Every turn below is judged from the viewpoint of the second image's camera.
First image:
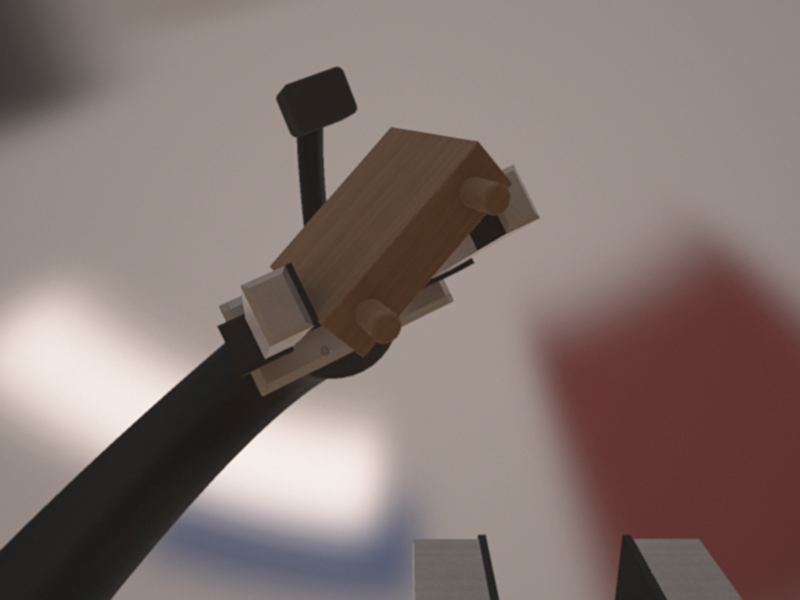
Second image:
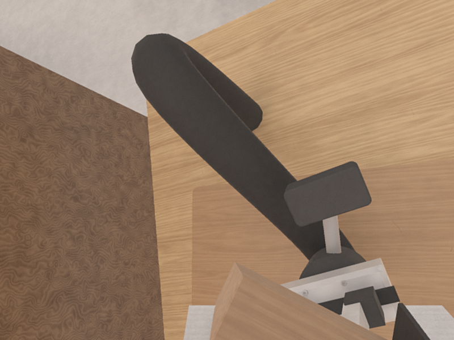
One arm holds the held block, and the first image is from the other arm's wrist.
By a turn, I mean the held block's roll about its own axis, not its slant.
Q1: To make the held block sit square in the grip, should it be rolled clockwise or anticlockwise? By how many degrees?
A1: 26.5° anticlockwise
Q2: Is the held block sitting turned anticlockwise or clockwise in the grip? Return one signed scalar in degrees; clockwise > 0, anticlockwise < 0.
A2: 26.5
